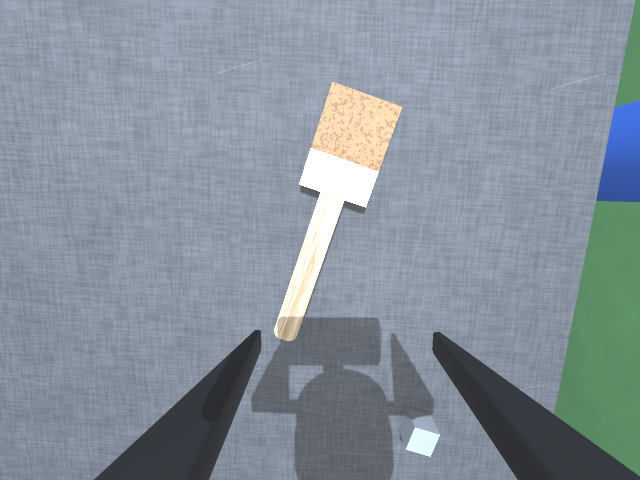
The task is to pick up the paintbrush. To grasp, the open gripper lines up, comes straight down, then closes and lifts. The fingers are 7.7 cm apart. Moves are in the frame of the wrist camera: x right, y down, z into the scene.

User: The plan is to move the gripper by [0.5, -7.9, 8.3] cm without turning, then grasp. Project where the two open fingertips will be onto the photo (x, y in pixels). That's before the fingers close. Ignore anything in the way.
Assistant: [290, 193] and [395, 193]

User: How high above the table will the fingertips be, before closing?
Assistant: 0.3 cm

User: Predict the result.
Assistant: It's held firmly, and lifts cleanly.

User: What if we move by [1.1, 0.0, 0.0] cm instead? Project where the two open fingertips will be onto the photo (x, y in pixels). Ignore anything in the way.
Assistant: [286, 339] and [458, 341]

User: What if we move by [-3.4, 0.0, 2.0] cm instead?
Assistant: [203, 326] and [351, 328]

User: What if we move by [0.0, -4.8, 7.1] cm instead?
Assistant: [281, 235] and [392, 235]

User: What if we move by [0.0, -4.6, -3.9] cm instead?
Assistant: [236, 237] and [480, 238]

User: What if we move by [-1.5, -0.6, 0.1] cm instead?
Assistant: [227, 326] and [398, 327]

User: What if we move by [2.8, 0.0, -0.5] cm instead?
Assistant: [322, 343] and [501, 345]

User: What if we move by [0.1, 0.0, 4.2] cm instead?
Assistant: [276, 315] and [406, 316]
